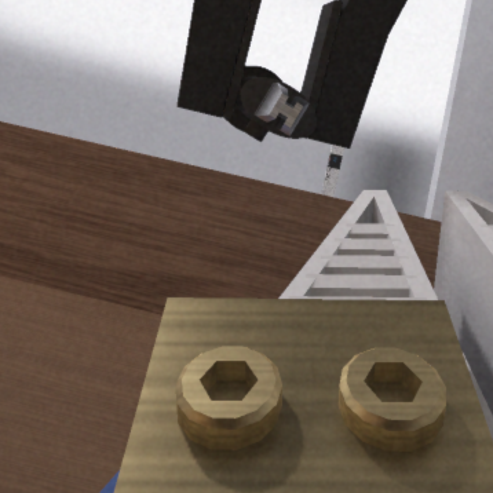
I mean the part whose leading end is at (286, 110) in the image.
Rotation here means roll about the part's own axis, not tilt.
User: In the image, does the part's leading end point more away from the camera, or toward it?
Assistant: Toward

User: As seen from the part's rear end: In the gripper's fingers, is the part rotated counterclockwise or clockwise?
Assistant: Counterclockwise
